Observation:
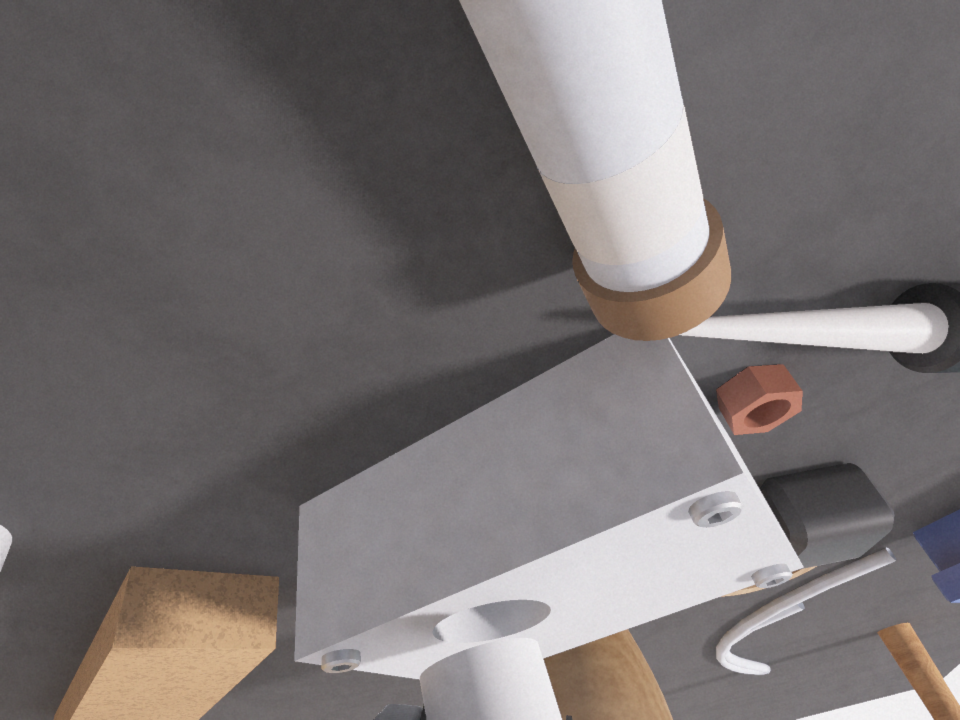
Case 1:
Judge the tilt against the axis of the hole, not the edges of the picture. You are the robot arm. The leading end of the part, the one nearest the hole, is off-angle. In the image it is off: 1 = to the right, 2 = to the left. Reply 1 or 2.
2
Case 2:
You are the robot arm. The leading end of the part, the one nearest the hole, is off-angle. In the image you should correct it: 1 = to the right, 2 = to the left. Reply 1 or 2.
1
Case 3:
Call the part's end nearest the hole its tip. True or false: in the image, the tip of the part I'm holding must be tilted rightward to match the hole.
True
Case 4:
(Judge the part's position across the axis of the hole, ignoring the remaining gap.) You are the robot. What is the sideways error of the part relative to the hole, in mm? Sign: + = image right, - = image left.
-3.2 mm
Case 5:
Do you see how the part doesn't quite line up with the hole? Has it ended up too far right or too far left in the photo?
It's ended up too far left.
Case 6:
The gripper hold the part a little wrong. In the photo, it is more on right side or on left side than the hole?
Left side
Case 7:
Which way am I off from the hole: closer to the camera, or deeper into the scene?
Closer to the camera.
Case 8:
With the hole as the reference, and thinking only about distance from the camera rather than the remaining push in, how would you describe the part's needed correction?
Further from the camera
